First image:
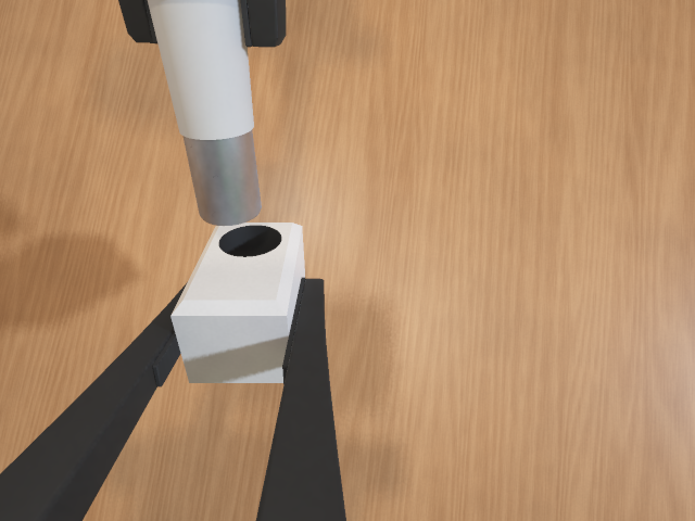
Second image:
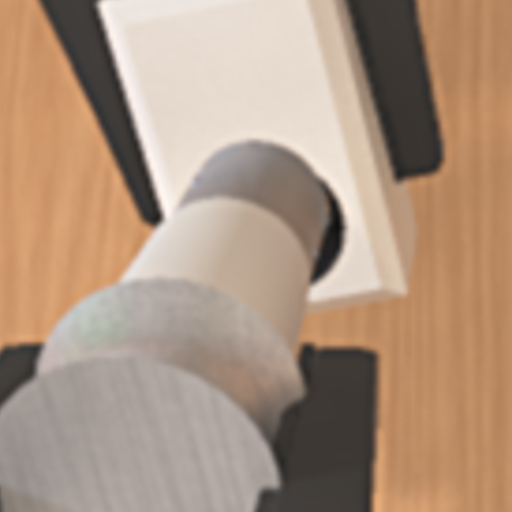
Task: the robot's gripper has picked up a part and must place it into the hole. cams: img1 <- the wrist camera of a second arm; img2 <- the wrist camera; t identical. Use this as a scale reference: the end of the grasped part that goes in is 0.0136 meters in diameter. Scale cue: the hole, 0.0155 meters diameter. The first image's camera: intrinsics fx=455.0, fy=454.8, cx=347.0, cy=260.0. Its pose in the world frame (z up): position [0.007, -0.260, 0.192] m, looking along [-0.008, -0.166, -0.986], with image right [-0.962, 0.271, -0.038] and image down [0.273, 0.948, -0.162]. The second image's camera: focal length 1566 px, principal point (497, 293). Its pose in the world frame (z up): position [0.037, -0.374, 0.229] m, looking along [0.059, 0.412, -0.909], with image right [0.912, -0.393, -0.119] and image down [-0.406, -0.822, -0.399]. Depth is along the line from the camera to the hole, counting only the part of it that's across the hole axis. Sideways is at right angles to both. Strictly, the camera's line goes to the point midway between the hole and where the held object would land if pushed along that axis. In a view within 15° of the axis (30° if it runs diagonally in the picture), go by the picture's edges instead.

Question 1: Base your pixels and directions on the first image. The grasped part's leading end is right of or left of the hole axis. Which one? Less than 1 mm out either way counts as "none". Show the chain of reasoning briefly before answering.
Leading end at (231, 211), hole at (250, 240)
Gap along the axis ≈ 11.2 mm
Pushed straight in, it lands at (237, 254)
Its miss has a component of 14.7 px left
Scale that way ≈ 4.22 px/mm
Offset = 14.7 / 4.22 = 3.5 mm
=> left
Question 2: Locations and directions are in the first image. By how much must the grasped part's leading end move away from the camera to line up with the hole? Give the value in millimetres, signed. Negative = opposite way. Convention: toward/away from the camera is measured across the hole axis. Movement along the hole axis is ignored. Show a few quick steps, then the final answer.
The first image: leading end at (231, 211), hole at (250, 240)
The second image: leading end at (259, 204), hole at (274, 227)
Let g be the gap along the axis, d the offset away from the first image's camera, and s the offset to the right in the first image
s ≈ -3.5 mm
In the first image it looks 6.8 mm out along the axis: 0.87 g + 0.5 d + 0.01 s = 6.8
In the second image it looks -2.1 mm across the axis (right is positive): 0.76 d - 0.65 s = -2.1
Solving: g = 11.2 mm, d = -5.8 mm
=> 5.8
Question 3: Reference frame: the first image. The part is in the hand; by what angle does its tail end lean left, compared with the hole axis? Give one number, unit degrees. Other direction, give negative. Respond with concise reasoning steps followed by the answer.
Leading end at (231, 211)
30 mm back along its center line: (207, 68)
If it were straight, that would be at (208, 68)
The difference has a component of 1.0 px left
At about 5.53 px/mm, that's 1.0 / 5.53 = 0.2 mm
Its tail end leans asin(0.2 / 30) = 0° that way
=> 0
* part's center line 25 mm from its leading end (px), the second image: (214, 305)
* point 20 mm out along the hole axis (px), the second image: (244, 303)
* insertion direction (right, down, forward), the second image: [0.01, -0.40, 0.92]
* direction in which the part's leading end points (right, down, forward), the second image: [0.01, -0.39, 0.92]
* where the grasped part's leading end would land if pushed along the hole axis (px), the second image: (275, 167)
